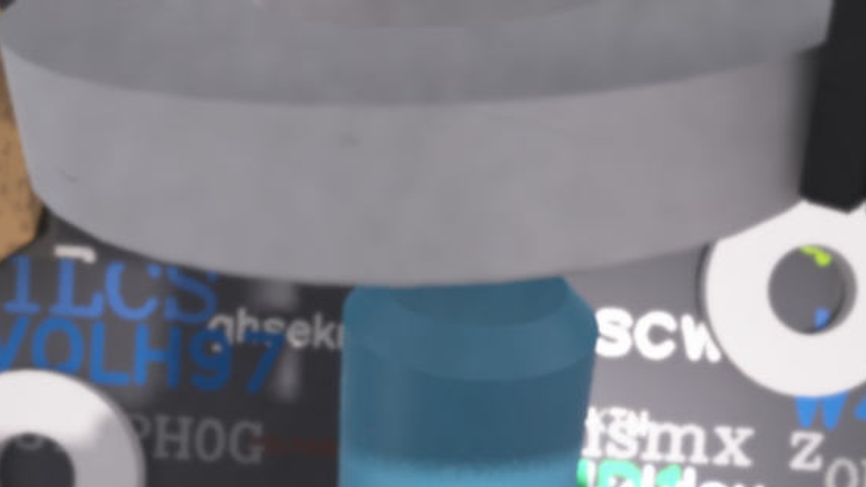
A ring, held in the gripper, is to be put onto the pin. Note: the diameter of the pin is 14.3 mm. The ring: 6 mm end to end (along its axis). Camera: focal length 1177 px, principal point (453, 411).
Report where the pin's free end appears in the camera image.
(474, 282)
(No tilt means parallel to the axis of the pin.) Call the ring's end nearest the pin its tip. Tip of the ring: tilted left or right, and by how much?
Right by 6°
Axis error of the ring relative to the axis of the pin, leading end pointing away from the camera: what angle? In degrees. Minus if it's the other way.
-1
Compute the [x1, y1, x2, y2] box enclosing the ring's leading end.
[29, 31, 847, 288]
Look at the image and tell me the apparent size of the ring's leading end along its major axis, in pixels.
818 px
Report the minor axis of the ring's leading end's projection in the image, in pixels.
256 px
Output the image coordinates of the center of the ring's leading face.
(438, 124)
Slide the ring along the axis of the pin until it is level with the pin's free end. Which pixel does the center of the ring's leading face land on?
(426, 311)
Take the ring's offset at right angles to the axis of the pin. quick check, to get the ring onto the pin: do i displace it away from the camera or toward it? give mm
away from the camera, 3.9 mm
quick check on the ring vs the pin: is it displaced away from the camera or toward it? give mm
toward the camera, 3.9 mm
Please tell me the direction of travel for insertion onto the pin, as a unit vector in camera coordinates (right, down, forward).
[-0.07, 0.85, 0.53]
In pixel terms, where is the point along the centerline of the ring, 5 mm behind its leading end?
(434, 15)
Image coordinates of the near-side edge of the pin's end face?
(473, 326)
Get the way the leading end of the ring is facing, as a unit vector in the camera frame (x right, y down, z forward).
[0.03, 0.86, 0.51]
